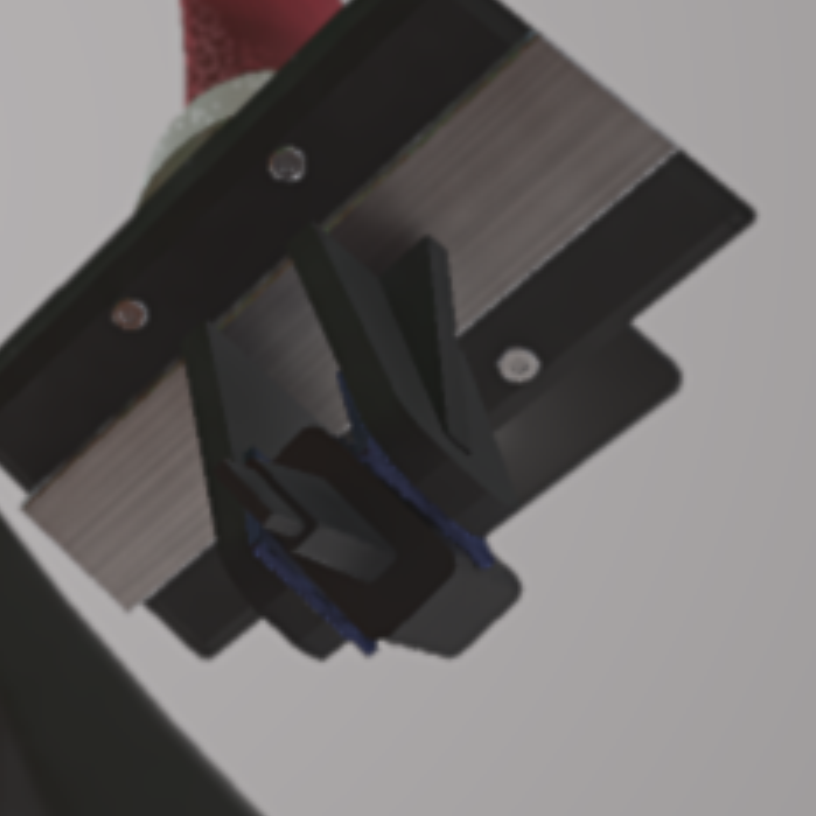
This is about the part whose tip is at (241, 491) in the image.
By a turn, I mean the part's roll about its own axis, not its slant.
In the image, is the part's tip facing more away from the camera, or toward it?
toward
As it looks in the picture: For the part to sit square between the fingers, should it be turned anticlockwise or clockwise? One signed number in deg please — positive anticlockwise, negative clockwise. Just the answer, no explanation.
-6
